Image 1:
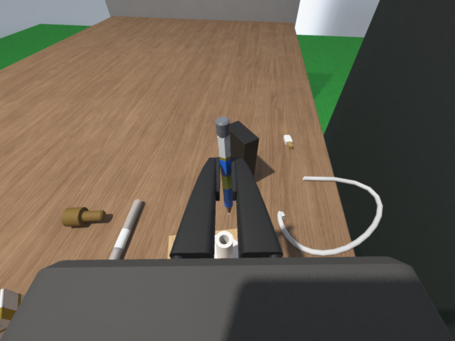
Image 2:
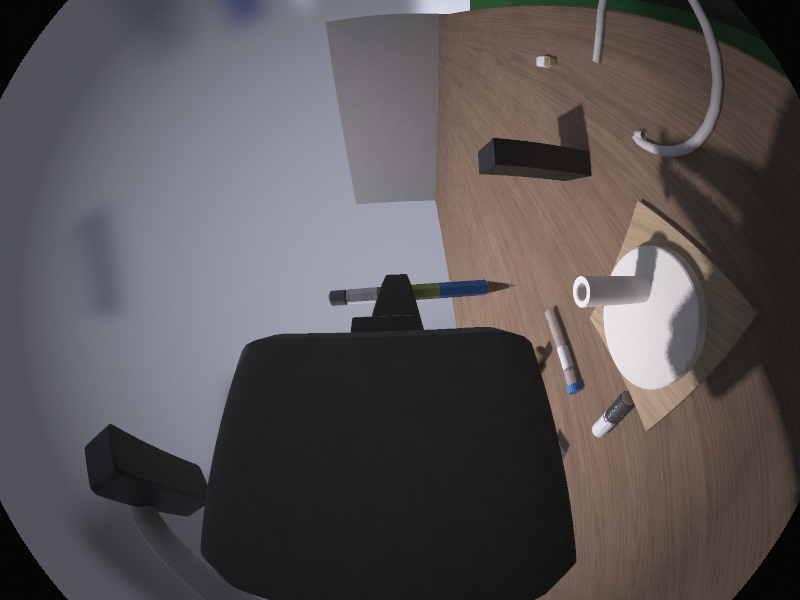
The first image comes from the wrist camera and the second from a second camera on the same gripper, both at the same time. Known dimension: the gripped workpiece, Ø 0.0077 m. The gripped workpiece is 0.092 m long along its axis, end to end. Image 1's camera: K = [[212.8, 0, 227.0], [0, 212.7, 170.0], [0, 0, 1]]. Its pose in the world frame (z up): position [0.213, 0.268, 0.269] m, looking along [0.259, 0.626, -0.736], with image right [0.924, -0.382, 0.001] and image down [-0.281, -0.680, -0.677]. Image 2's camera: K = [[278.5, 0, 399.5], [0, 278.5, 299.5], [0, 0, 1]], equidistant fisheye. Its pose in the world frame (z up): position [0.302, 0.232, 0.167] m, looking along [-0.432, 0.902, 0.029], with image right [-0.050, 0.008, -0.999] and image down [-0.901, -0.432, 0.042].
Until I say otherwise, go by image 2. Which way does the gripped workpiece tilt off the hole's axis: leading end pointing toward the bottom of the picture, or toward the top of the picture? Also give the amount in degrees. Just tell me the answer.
Up, 2°
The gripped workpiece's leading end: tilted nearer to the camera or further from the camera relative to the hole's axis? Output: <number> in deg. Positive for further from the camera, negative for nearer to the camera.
-2
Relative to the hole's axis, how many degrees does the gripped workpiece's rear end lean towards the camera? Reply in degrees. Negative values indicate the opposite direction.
-2
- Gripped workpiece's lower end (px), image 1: (229, 214)
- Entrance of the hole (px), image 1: (224, 239)
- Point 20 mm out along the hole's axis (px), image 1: (224, 229)
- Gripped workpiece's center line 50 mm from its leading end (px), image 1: (226, 174)
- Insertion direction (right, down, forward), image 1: [0.00, 0.68, 0.74]
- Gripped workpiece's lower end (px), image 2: (514, 285)
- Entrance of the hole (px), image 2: (581, 291)
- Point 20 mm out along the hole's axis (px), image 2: (551, 293)
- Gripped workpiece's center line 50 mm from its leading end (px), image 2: (415, 292)
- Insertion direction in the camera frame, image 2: [1.00, -0.04, -0.03]
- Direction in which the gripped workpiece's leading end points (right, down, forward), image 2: [1.00, -0.07, -0.06]
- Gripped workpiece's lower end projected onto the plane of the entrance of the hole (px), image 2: (582, 283)
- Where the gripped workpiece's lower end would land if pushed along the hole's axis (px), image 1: (229, 237)
